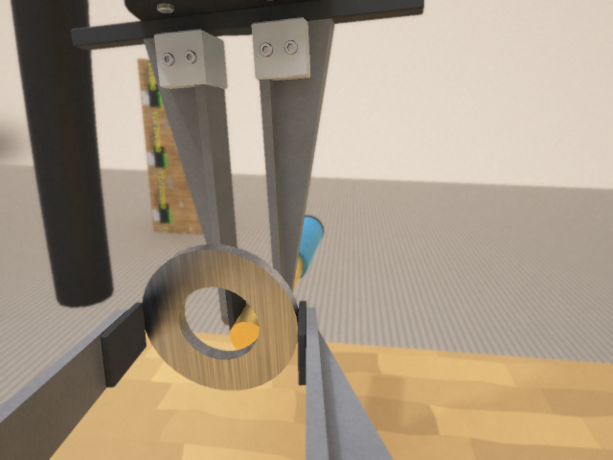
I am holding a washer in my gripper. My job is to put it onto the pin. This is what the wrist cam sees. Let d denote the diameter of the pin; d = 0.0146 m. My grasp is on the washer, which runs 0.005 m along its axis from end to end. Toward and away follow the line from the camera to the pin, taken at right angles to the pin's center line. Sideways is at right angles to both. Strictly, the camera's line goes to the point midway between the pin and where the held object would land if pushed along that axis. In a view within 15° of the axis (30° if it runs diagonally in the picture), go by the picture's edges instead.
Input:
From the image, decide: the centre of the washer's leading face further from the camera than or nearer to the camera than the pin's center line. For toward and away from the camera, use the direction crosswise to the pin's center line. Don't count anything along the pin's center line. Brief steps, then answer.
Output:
Leading end at (223, 316), pin at (248, 338)
Gap along the axis ≈ 18.0 mm
Pushed straight on, it lands at (243, 287)
Its miss has a component of 41.5 px nearer to the camera
Scale that way ≈ 2.25 px/mm
Offset = 41.5 / 2.25 = 18.4 mm
Final answer: nearer
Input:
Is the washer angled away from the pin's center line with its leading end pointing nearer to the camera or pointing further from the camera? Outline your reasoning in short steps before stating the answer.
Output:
Leading end at (223, 316)
10 mm back along its center line: (212, 334)
If it were straight, that would be at (209, 335)
The difference has a component of 2.0 px nearer to the camera
At about 2.67 px/mm, that's 2.0 / 2.67 = 0.7 mm
Its rear end leans asin(0.7 / 10) = 4° that way, so its leading end points further from the camera
Final answer: further
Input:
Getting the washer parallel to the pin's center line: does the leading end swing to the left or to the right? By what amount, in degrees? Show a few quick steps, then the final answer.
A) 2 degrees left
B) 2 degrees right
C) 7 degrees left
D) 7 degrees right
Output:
Leading end at (223, 316)
10 mm back along its center line: (212, 334)
If it were straight, that would be at (209, 335)
The difference has a component of 1.3 px to the right
At about 3.5 px/mm, that's 1.3 / 3.5 = 0.4 mm
Its rear end leans asin(0.4 / 10) = 2° that way, so its leading end points to the left
Final answer: B
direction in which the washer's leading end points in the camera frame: [0.14, -0.34, 0.93]
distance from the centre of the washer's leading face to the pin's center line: 21.5 mm
